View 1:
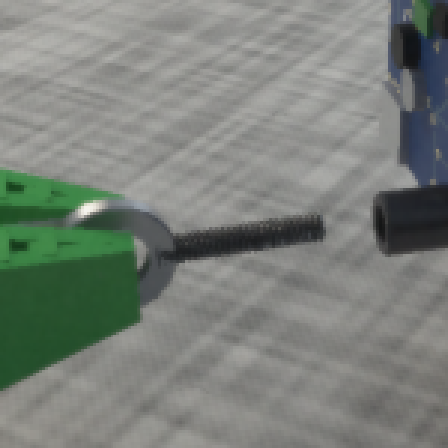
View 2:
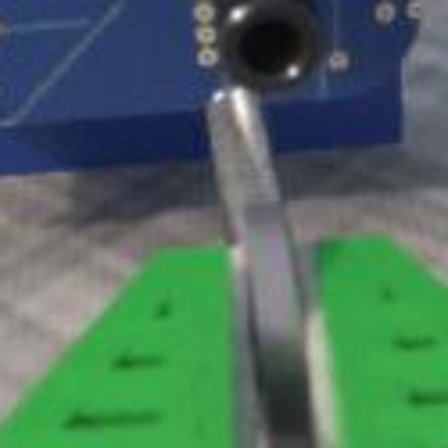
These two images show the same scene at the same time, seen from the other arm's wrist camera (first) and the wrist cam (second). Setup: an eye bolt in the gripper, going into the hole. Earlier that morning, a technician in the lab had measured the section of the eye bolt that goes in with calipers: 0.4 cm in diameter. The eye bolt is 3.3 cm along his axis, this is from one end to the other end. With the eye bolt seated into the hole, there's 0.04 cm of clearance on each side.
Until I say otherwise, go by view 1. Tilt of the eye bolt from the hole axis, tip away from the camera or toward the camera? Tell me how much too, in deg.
away, 1 deg
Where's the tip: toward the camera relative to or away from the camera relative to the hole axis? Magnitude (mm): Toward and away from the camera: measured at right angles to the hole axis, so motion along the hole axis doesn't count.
away, 3.2 mm
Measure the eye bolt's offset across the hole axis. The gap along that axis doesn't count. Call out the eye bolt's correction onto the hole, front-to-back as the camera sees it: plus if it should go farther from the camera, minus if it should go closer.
-3.2 mm
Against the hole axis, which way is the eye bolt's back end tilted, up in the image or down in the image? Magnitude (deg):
down, 1 deg
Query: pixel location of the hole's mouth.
(380, 224)
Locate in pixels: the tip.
(321, 226)
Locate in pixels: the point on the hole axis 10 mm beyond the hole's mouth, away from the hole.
(301, 234)
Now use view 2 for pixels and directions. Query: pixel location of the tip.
(235, 110)
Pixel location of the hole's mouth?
(271, 50)
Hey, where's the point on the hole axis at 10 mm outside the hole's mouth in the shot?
(282, 116)
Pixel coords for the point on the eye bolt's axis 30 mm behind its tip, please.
(285, 395)
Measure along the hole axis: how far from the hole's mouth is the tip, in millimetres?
6.7 mm
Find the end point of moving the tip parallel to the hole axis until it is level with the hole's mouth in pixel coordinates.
(230, 66)
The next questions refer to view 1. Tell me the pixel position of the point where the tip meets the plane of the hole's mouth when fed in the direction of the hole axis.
(373, 219)
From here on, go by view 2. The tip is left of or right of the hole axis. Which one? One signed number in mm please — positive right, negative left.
-3.1
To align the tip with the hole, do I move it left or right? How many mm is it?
right, 3.1 mm
